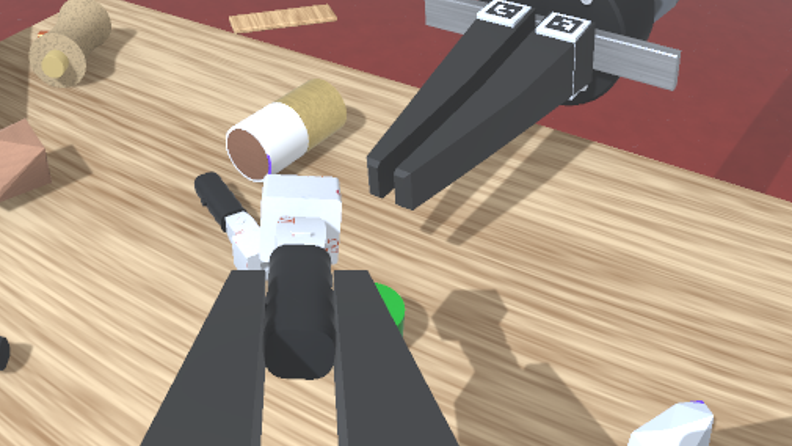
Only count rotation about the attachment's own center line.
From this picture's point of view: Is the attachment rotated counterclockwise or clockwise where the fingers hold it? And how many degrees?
clockwise, 2.8°
